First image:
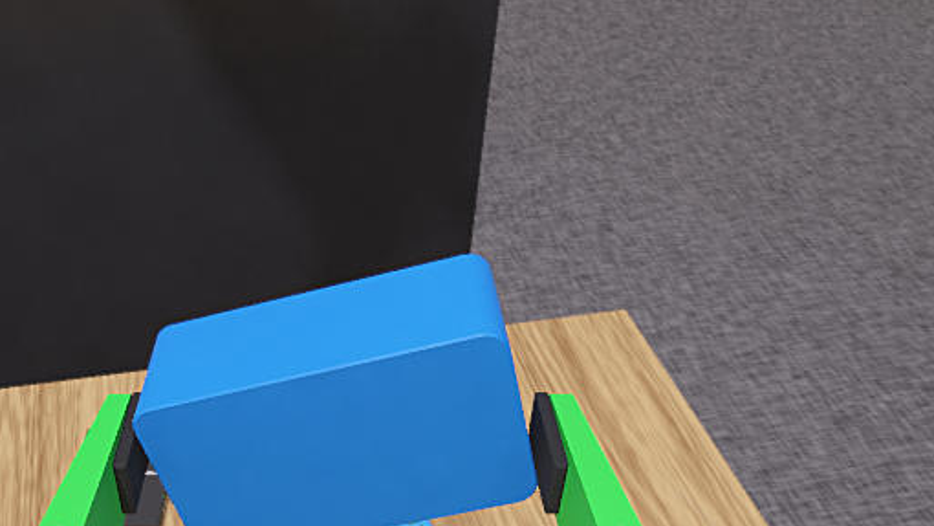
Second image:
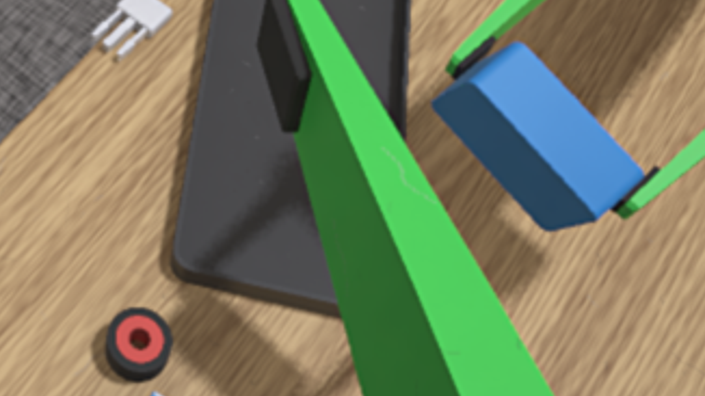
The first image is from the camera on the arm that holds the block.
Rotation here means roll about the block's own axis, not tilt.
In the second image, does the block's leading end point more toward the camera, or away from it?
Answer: toward
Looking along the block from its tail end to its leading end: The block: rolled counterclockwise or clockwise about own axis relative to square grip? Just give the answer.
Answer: counterclockwise
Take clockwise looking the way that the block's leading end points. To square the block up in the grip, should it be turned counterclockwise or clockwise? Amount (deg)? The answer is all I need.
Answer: clockwise, 16°
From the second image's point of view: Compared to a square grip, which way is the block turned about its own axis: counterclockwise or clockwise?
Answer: clockwise
